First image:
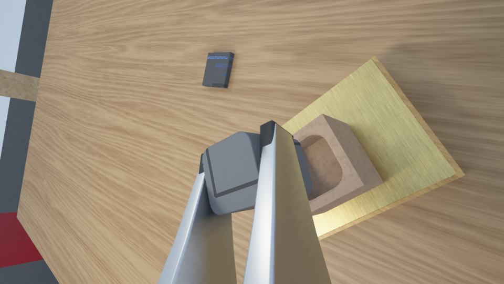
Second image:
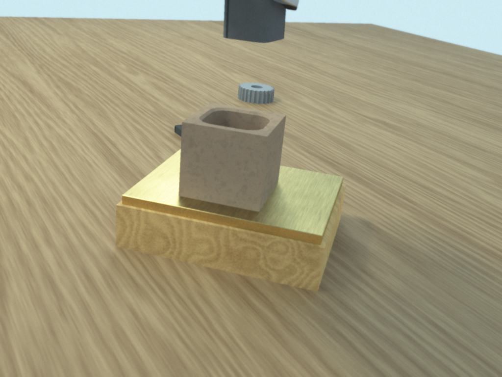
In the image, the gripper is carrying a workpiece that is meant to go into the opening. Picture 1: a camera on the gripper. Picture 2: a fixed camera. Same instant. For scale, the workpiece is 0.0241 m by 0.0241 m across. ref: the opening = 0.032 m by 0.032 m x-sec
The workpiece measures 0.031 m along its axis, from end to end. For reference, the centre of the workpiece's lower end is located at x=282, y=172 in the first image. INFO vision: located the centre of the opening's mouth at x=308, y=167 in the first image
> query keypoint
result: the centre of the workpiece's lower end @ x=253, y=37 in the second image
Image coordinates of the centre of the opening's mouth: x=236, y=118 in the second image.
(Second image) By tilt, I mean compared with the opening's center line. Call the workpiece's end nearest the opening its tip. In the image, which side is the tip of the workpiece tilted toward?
Right

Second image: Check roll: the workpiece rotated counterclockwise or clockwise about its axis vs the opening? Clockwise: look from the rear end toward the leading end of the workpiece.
clockwise

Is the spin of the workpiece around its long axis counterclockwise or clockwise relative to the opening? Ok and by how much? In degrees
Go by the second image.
clockwise, 12°

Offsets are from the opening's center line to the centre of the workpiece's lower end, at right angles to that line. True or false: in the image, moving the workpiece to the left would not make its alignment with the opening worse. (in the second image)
True

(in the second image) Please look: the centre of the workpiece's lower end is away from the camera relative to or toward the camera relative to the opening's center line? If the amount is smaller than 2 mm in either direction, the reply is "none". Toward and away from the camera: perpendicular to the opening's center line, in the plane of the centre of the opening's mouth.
toward

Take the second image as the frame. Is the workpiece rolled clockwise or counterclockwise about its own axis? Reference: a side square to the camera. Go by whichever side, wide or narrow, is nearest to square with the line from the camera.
clockwise
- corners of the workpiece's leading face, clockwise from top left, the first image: x=254, y=154, x=298, y=135, x=315, y=194, x=267, y=207
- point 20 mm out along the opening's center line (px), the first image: x=290, y=167
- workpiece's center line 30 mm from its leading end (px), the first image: x=231, y=173
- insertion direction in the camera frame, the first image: [0.62, 0.09, 0.78]
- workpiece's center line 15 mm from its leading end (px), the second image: x=255, y=5
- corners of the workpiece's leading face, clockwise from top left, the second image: x=219, y=37, x=243, y=32, x=287, y=38, x=265, y=43
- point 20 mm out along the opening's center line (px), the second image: x=239, y=80
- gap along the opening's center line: 0.043 m
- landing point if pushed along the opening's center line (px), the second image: x=245, y=123
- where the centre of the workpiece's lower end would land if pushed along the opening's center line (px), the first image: x=324, y=172
